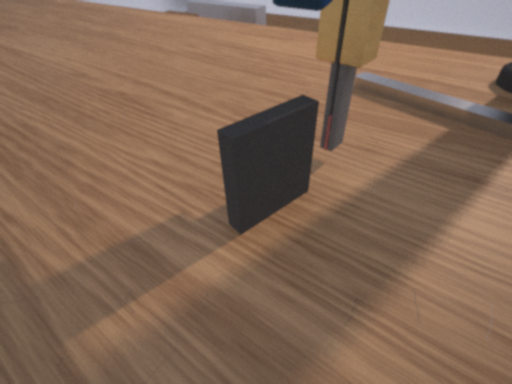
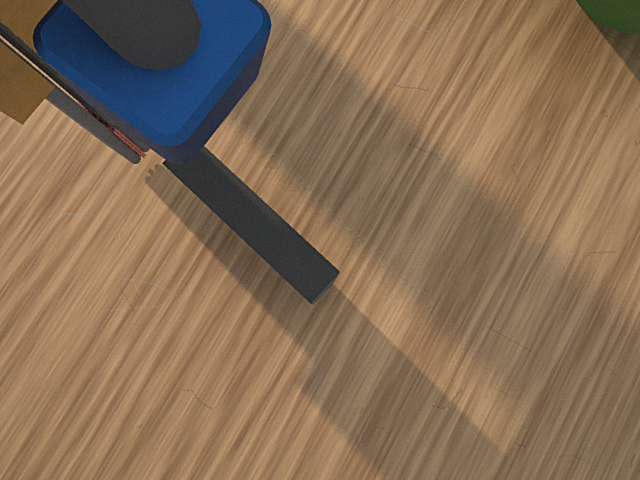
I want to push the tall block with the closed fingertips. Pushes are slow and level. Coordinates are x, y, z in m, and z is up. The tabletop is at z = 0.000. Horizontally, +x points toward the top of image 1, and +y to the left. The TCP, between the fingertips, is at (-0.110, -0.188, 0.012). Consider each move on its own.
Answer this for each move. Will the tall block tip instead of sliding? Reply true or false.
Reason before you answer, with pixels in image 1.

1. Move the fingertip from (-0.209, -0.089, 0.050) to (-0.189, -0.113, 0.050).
Center of mass: (271, 166)
Path: (188, 189) to (236, 165)
The push is 0.050 m up, and the edge of the base is 0.033 m past the center of mass.
Tipping takes table friction over about 0.7, and most tables have less.
Answer: false

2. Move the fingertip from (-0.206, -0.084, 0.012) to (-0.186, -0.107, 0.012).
Center of mass: (271, 166)
Path: (192, 232) to (231, 209)
The push is 0.012 m up, and the edge of the base is 0.033 m past the center of mass.
Tipping takes table friction over about 2.8, and most tables have less.
Answer: false

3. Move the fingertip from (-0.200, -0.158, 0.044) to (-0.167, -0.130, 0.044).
Center of mass: (271, 166)
Path: (316, 184) to (264, 152)
The push is 0.044 m up, and the edge of the base is 0.007 m past the center of mass.
Tipping takes table friction over about 0.2, and most tables have more.
Answer: true
